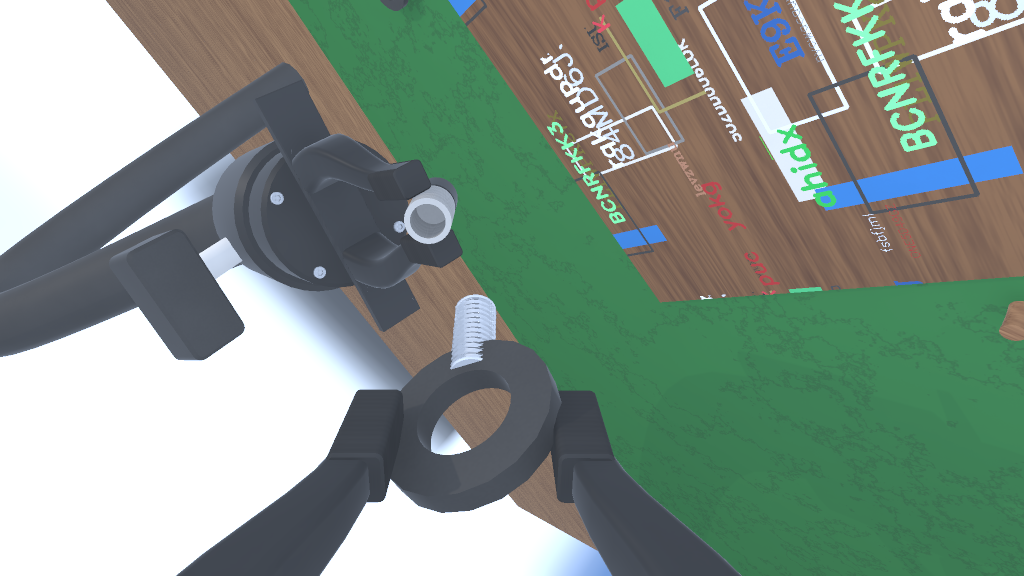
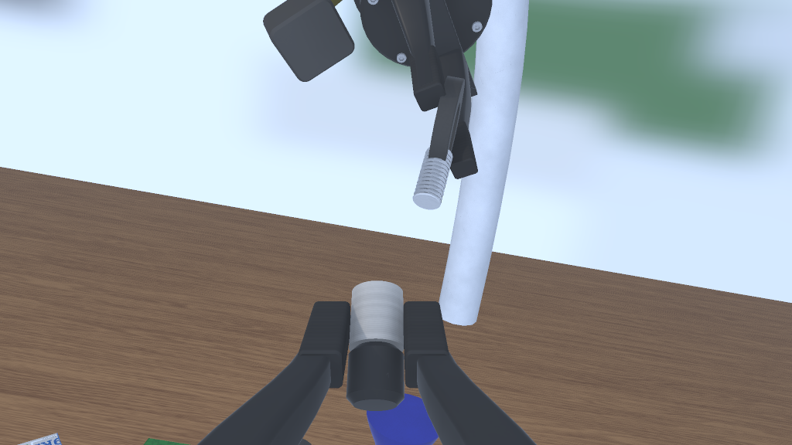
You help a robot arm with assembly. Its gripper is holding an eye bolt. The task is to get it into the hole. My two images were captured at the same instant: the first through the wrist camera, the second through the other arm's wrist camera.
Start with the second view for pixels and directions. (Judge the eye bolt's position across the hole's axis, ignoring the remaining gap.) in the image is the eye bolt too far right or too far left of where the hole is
too far right

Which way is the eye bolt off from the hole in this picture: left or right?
right

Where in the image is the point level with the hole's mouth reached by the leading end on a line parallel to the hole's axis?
(432, 309)

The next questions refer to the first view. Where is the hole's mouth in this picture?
(427, 221)

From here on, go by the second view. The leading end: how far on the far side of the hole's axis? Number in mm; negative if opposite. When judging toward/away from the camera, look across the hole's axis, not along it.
10.6

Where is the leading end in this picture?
(426, 202)

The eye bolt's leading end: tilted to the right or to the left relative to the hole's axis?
Left

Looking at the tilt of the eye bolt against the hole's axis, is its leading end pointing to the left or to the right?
Left

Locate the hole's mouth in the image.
(377, 292)

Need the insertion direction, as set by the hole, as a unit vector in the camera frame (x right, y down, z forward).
[0.00, 0.82, -0.58]

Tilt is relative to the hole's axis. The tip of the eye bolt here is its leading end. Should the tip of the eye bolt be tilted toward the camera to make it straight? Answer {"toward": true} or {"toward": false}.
{"toward": true}

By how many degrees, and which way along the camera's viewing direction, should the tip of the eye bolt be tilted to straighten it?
6° toward the camera

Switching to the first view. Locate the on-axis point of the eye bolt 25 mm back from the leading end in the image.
(471, 388)

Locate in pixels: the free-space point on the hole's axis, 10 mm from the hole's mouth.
(423, 231)

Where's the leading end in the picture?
(476, 309)

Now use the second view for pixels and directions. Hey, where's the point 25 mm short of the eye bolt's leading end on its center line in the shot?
(441, 145)

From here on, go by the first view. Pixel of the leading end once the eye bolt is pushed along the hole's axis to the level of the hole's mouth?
(480, 254)

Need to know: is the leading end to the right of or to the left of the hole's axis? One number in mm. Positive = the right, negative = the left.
17.3

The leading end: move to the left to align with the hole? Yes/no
Yes
